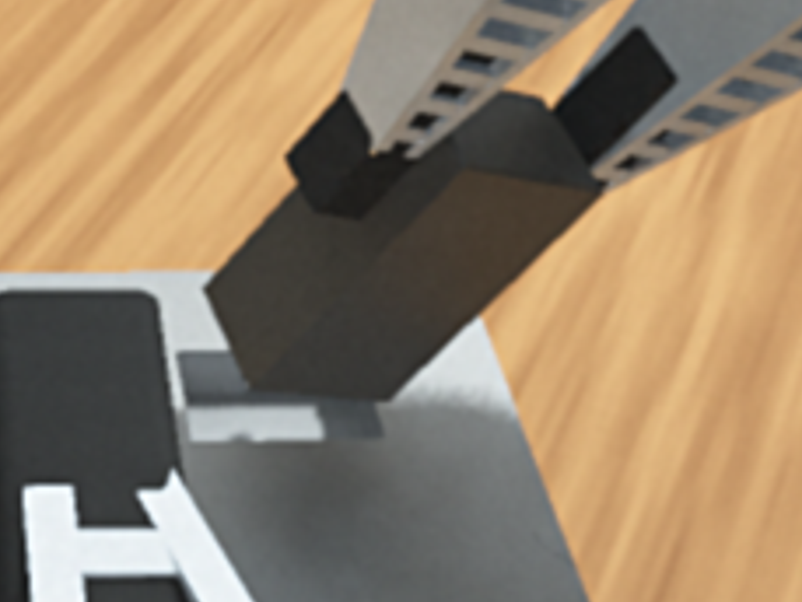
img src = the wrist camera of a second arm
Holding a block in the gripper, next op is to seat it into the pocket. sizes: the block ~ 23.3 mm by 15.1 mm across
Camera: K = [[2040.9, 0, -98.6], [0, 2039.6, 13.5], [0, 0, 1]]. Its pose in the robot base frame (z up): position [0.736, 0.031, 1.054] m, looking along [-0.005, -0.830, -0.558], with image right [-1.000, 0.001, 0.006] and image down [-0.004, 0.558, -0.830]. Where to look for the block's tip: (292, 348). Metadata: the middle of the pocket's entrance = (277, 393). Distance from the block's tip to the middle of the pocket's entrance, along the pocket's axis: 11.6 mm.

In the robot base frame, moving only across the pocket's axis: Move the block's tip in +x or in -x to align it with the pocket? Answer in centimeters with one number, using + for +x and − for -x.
0.00
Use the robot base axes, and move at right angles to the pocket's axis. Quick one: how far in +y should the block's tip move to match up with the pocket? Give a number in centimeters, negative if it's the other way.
-0.41
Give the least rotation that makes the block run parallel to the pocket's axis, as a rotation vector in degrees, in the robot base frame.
[4, 29, 0]
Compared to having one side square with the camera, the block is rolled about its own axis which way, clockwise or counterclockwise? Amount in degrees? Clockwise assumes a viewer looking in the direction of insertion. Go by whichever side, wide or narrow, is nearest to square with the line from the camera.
clockwise, 34°
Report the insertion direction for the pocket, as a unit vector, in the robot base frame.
[0.00, 0.00, -1.00]
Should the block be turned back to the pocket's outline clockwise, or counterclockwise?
clockwise
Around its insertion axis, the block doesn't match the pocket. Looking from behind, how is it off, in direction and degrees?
Counter-clockwise by 18°
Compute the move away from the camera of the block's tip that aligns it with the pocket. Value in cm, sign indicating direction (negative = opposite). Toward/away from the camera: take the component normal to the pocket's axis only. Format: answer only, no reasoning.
0.40
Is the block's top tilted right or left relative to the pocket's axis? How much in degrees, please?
right, 29°
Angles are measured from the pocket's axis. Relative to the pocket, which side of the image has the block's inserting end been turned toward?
Left
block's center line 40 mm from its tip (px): (500, 135)
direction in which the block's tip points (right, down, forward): [-0.48, 0.69, 0.54]
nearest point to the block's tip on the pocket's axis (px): (287, 326)
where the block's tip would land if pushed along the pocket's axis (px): (282, 416)
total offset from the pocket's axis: 0.41 cm
